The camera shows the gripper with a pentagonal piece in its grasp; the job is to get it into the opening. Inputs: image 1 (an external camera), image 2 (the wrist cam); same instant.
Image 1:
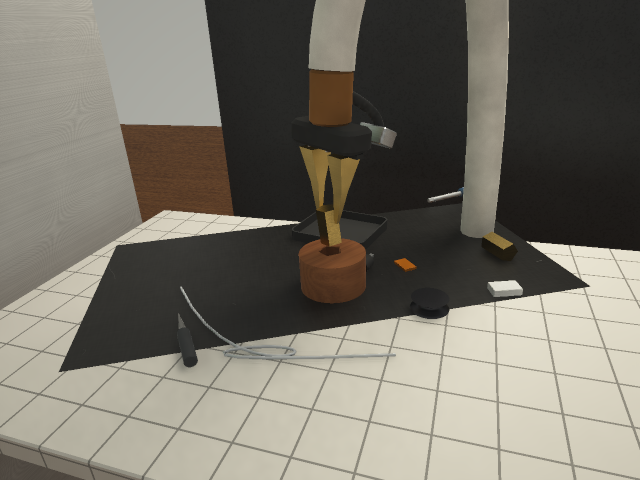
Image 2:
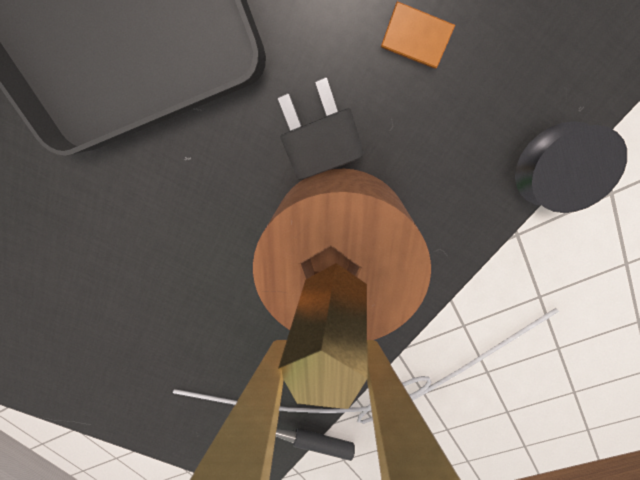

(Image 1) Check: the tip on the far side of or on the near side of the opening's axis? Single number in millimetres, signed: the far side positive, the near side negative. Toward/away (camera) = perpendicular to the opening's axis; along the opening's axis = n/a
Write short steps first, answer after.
Image 1: tip at [331, 241], opening at [330, 250]
Image 2: tip at [335, 289], opening at [329, 274]
Let g be the gap along the axis, d the offset away from image 1's camera, and s the offset to the right in image 1
s ≈ 2.7 mm
In image 1 it looks 12.3 mm out along the axis: 0.89 g + 0.45 d = 12.3
In image 2 it looks 7.2 mm out along the axis: 0.53 g - 0.53 d - 0.66 s = 7.2
Solving: g = 14.9 mm, d = -2.1 mm
Final answer: -2.1
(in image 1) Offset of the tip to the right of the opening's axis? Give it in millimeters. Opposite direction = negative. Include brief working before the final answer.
Tip at [331, 241], opening at [330, 250]
Gap along the axis ≈ 14.9 mm
Pushed straight in, it lands at [332, 251]
Its miss has a component of 1.9 px right
Scale that way ≈ 0.71 px/mm
Offset = 1.9 / 0.71 = 2.7 mm
Final answer: 2.7
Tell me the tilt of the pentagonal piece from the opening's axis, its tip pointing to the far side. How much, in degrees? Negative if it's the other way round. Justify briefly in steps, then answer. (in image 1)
If it were straight, the pentagonal piece would be seen about 64° from end-on
It's seen about 66° from end-on
Its rear end leans 66 - 64 = 2° to the far side, so its tip points to the near side
Final answer: -2
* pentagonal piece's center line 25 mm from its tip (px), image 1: [329, 225]
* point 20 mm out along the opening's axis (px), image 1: [329, 237]
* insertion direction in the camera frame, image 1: [0.05, 0.90, 0.43]
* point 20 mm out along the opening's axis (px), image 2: [328, 297]
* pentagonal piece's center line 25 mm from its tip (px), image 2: [330, 327]
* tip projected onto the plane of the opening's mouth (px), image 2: [336, 273]
